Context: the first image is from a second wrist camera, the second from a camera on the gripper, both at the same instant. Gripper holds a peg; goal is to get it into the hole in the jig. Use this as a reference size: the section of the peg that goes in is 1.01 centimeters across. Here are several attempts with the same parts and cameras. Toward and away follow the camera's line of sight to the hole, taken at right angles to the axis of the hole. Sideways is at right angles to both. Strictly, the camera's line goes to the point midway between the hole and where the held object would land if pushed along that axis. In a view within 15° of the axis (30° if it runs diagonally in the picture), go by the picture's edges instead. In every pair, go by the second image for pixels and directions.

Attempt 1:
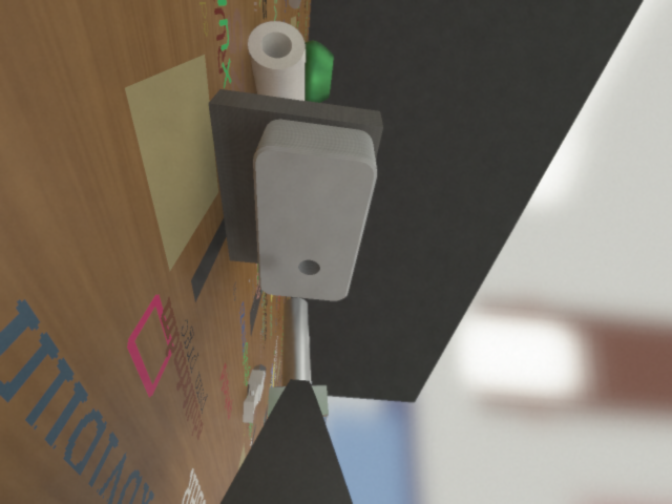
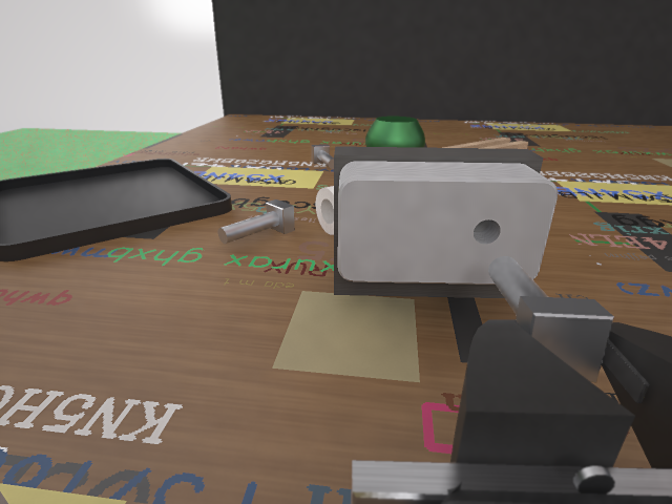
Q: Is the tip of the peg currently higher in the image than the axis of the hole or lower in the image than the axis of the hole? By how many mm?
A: 4.1 mm lower

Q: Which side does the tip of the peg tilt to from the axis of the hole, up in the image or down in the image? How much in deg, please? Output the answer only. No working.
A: 6° down

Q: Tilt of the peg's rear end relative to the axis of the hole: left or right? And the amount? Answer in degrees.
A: 3° left

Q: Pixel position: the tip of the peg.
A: [503, 269]

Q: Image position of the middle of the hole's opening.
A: [486, 232]

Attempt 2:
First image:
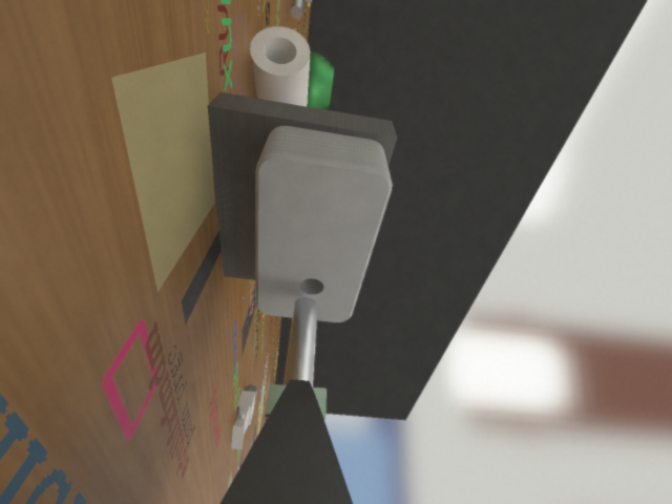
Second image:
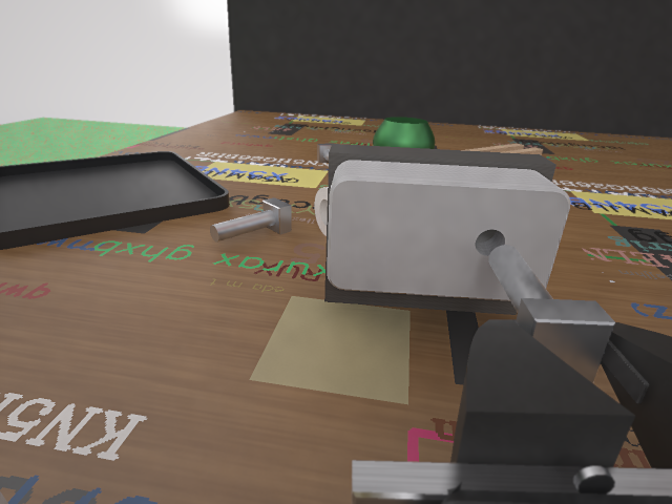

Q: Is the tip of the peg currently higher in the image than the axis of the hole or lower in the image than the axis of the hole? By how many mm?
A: 1.8 mm lower

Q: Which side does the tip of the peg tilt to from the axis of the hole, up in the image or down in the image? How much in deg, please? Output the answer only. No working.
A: 0°

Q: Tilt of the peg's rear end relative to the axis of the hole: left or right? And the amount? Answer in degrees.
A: 0°

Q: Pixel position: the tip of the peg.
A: [503, 258]

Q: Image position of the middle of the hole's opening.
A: [490, 242]

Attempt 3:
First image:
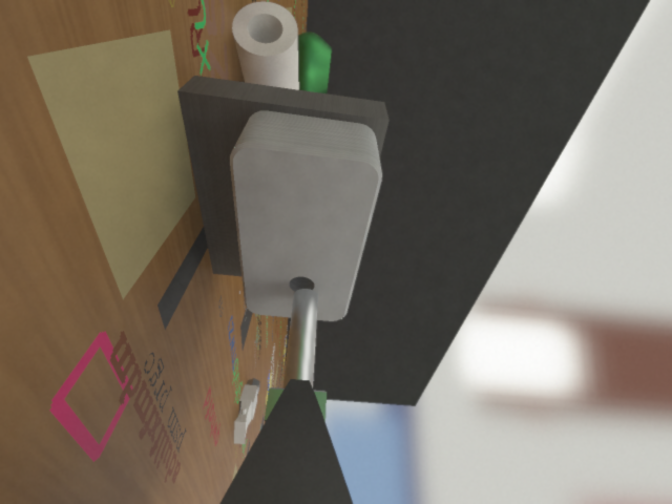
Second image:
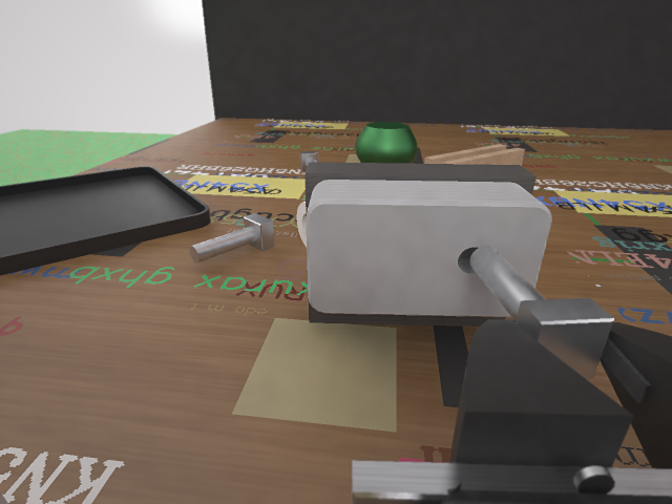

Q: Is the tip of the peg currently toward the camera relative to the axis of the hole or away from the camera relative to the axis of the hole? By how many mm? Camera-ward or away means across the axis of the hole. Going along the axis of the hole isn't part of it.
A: 0.2 mm toward

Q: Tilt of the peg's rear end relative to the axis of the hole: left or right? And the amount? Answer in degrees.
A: 6° right

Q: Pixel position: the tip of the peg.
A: [484, 259]

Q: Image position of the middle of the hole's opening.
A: [472, 260]

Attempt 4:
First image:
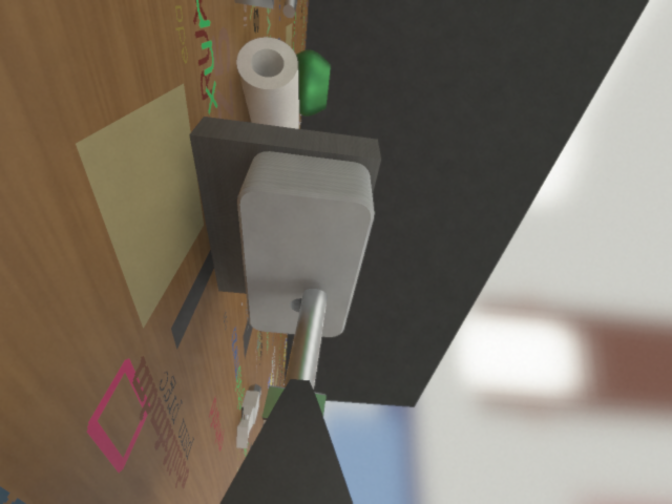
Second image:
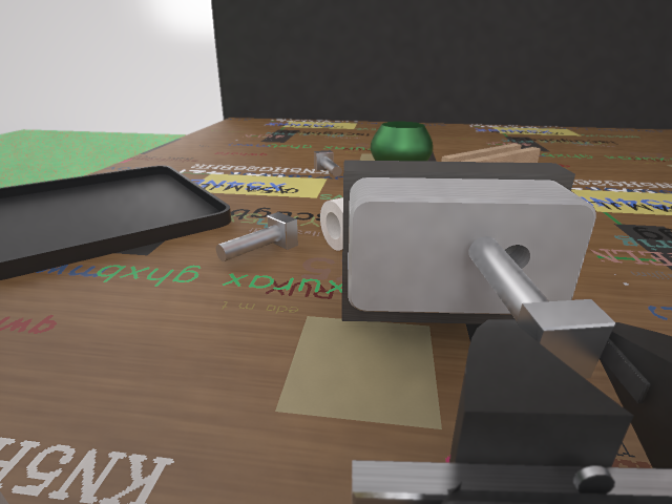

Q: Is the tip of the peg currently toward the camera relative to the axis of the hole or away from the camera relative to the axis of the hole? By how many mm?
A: 12.3 mm toward

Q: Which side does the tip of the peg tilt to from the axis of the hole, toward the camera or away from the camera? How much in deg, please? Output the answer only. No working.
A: 9° toward

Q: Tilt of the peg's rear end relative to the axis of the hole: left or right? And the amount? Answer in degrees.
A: 3° right

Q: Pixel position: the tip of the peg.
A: [483, 249]

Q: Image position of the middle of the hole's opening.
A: [515, 258]

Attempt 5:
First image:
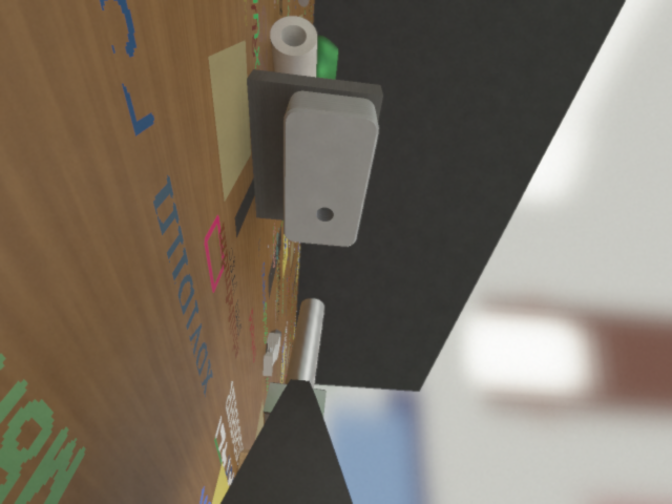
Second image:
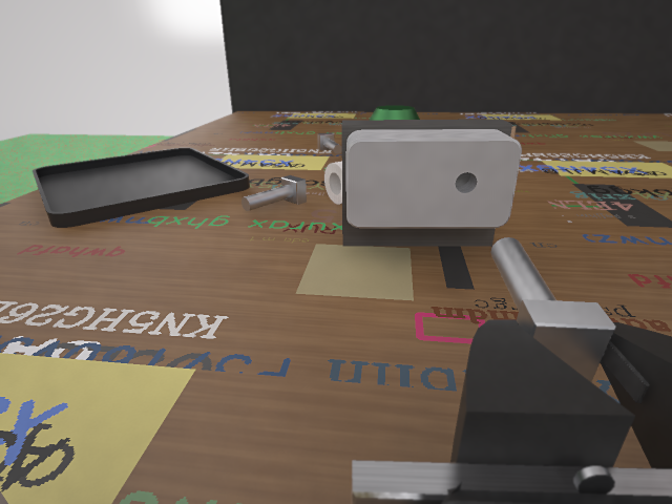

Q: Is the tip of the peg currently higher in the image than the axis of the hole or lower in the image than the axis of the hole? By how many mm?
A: 2.9 mm lower

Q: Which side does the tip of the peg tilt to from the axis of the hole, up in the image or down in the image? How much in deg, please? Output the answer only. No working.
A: 4° up

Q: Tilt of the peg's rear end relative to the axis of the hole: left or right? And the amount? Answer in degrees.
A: 3° left

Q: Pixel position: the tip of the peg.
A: [506, 250]

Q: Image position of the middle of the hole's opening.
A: [466, 182]

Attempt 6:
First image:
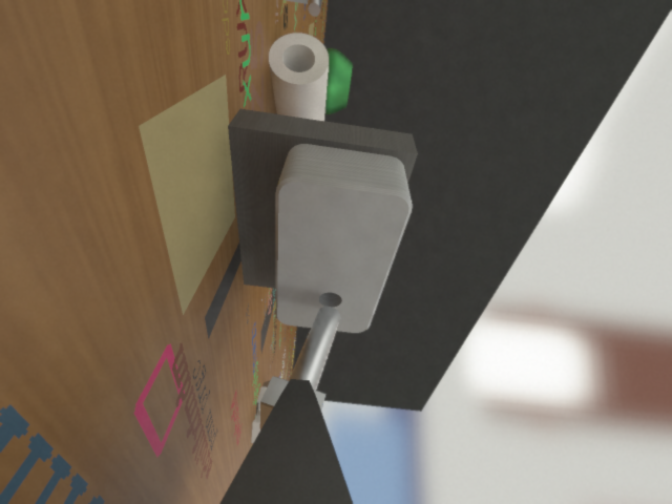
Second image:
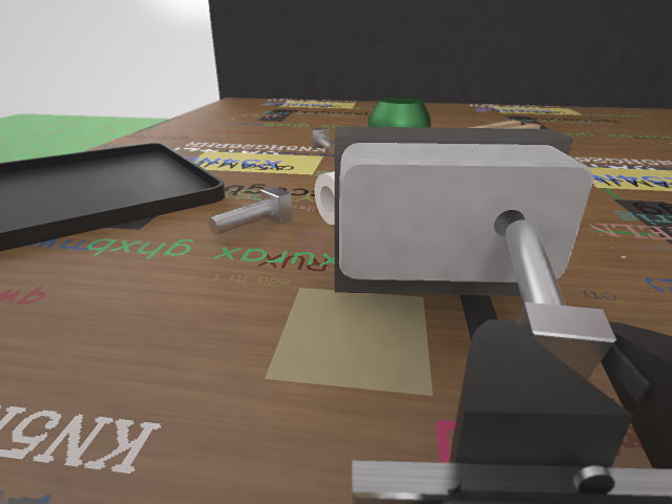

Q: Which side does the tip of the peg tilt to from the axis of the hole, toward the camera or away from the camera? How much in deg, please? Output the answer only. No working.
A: 5° toward

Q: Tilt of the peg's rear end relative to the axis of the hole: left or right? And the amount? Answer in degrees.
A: 14° left

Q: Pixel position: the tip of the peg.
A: [521, 232]

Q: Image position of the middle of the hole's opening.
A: [509, 223]
